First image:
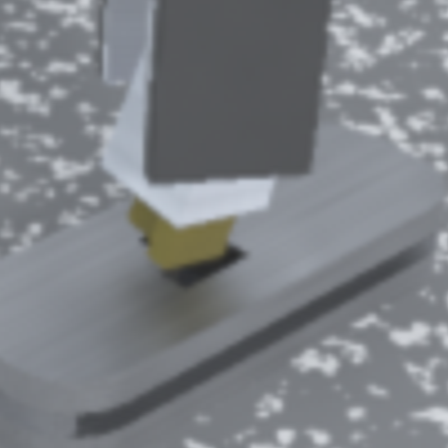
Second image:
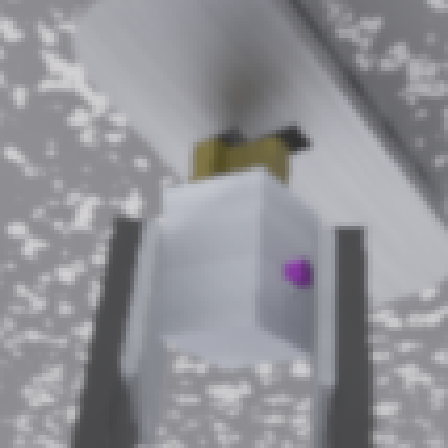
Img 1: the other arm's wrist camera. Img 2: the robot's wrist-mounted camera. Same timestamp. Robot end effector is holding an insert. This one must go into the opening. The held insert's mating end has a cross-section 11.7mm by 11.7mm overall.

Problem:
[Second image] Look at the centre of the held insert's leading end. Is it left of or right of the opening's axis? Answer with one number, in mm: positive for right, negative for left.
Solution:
-3
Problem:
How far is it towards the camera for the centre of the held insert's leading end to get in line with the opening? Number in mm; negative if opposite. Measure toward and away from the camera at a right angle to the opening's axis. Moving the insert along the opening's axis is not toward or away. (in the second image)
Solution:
-4
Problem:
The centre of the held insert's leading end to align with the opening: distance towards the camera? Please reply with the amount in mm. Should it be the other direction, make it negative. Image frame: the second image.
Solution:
-4
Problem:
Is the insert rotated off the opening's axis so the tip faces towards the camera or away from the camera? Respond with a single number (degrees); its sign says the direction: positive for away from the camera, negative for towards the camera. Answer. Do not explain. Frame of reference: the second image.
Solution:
-14
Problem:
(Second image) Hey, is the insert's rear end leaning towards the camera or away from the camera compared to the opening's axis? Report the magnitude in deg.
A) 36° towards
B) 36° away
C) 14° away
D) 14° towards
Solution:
C
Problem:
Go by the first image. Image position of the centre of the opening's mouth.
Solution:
(185, 251)
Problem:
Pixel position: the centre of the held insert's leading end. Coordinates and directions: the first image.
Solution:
(164, 240)
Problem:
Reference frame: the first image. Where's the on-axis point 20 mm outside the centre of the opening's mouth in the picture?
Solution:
(193, 126)
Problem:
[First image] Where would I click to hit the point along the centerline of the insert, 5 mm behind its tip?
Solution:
(175, 210)
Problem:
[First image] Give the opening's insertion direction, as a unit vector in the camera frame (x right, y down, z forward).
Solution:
[-0.05, 0.87, 0.49]
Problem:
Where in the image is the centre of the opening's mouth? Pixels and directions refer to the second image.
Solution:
(267, 150)
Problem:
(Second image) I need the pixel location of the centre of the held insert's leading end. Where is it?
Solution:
(248, 151)
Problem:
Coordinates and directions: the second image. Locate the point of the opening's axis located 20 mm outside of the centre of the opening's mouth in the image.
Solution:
(265, 253)
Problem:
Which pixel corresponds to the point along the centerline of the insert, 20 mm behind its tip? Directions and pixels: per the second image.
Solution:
(241, 277)
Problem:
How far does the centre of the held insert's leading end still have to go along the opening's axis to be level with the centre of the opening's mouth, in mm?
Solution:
4 mm
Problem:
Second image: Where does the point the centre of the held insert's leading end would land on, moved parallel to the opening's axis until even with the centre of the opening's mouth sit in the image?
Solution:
(248, 132)
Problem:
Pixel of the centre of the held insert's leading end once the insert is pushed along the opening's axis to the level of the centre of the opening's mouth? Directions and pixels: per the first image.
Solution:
(163, 264)
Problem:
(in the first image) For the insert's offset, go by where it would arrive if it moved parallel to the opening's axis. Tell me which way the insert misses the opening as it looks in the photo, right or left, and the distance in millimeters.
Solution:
Left, 3 millimeters
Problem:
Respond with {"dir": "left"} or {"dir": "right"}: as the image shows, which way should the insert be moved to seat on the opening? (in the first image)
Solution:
{"dir": "right"}
